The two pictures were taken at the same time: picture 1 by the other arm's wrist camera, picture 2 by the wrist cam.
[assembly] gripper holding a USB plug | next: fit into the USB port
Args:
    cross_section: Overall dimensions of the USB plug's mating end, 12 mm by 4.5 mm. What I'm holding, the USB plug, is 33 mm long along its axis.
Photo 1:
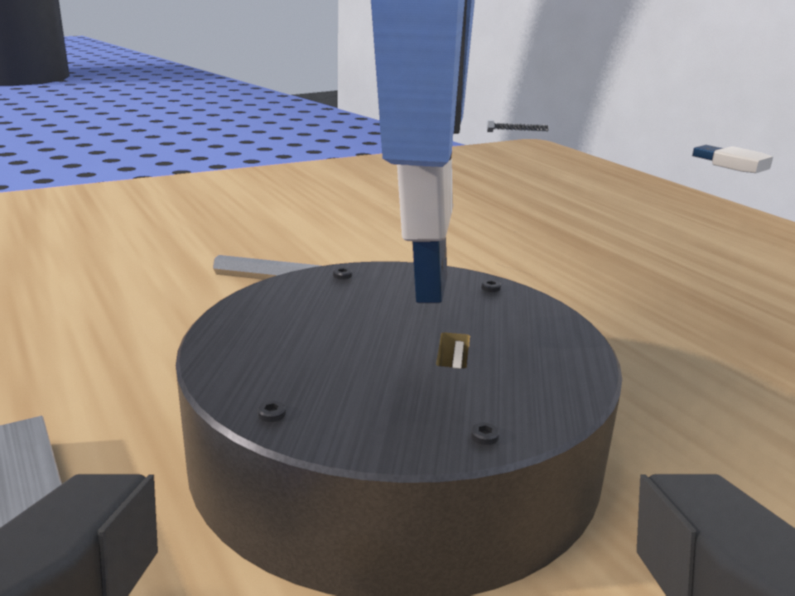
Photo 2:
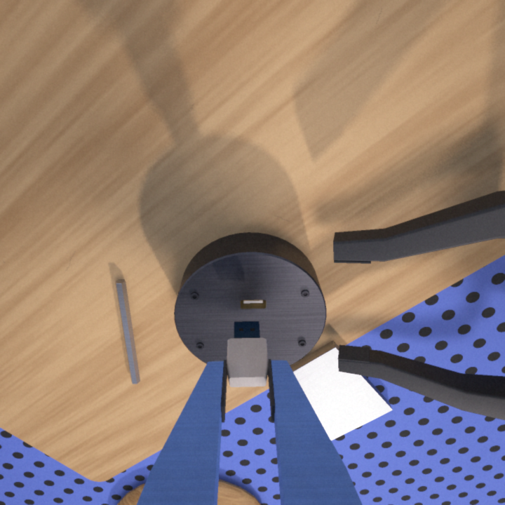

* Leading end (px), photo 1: x=432, y=289
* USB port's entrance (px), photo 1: x=453, y=349
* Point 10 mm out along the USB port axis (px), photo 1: x=457, y=298
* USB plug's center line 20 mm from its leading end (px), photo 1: x=426, y=178
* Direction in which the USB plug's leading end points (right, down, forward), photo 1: [0.07, 0.90, 0.43]
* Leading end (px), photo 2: x=246, y=324
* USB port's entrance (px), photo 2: x=253, y=304
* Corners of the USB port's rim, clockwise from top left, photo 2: x=240, y=300, x=266, y=299, x=266, y=308, x=240, y=309
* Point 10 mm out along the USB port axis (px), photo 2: x=253, y=316
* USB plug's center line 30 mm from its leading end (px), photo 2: x=247, y=376
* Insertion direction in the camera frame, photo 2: [-0.02, -0.47, 0.88]
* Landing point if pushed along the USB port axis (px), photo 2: x=246, y=312
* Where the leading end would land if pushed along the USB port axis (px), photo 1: x=429, y=338

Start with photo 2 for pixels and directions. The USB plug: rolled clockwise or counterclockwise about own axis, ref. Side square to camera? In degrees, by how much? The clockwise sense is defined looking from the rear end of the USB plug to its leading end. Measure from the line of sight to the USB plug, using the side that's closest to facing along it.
Clockwise, 0.4°

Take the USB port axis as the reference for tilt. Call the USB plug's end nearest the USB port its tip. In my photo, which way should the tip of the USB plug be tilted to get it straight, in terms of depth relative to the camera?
Away from the camera

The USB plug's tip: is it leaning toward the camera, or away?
toward

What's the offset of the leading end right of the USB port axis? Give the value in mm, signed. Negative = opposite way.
-3

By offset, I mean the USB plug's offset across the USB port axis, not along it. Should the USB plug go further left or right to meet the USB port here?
right

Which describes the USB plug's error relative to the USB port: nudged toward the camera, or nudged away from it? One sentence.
It's nudged away from the camera.

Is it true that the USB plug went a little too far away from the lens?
Yes
